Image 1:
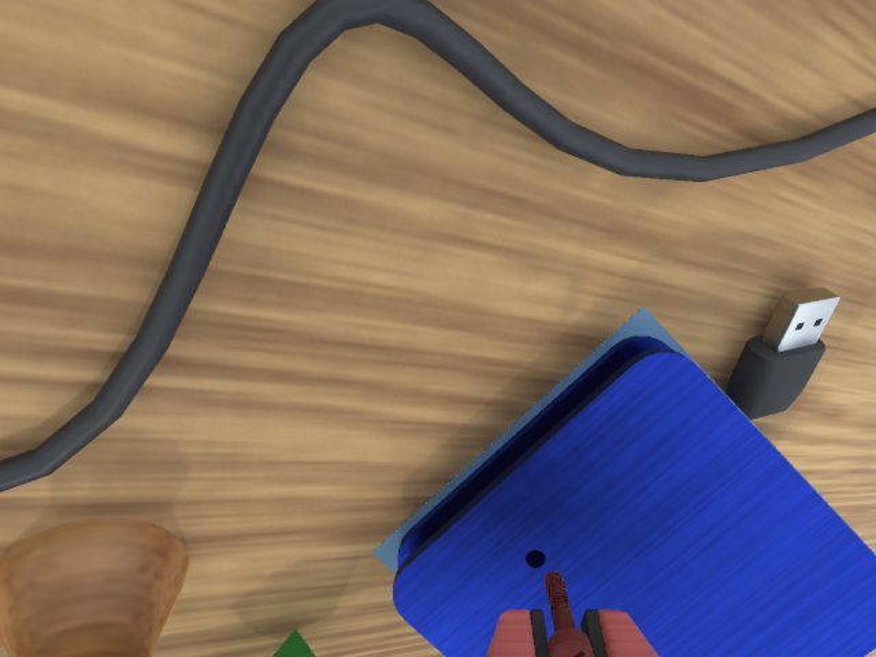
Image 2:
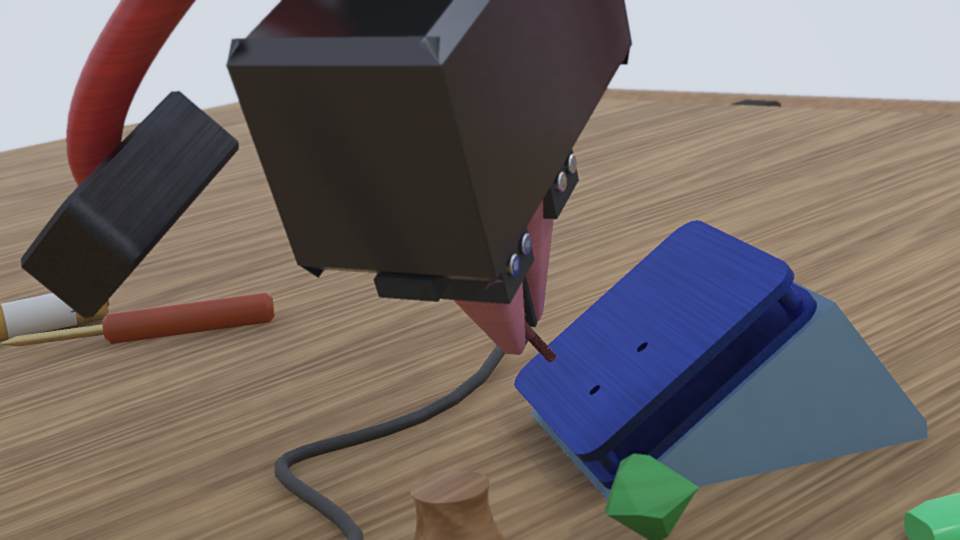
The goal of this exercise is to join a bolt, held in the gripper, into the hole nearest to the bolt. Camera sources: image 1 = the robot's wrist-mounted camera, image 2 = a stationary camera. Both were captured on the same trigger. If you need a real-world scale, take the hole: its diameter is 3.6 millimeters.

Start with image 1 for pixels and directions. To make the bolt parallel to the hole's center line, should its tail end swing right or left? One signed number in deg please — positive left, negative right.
-2
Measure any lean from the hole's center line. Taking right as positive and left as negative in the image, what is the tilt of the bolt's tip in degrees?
2°
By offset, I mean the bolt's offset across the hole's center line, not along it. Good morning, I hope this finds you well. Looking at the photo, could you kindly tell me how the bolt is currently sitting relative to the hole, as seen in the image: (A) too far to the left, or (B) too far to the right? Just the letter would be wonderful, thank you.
B
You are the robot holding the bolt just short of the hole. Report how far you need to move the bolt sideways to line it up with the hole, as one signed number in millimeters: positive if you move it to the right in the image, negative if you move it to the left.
-2.1 mm
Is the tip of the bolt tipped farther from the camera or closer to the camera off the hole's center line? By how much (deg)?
farther, 1 degree
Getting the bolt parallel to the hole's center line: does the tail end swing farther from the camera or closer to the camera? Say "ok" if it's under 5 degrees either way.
ok
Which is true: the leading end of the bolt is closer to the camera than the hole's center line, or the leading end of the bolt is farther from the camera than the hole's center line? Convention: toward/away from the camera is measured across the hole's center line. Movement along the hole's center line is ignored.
closer
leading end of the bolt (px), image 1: [553, 578]
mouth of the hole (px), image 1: [535, 558]
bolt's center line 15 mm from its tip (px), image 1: [569, 648]
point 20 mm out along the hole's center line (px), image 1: [554, 638]
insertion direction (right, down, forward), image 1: [0.02, -0.20, 0.98]
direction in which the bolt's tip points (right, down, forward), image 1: [0.05, -0.20, 0.98]
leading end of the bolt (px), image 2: [552, 358]
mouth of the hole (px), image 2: [594, 389]
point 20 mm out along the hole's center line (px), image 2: [548, 336]
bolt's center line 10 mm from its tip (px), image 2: [528, 332]
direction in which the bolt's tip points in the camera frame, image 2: [0.63, 0.69, 0.35]
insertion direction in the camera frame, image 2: [0.62, 0.71, 0.33]
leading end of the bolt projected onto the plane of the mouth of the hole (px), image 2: [581, 392]
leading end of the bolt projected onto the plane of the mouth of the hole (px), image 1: [541, 534]
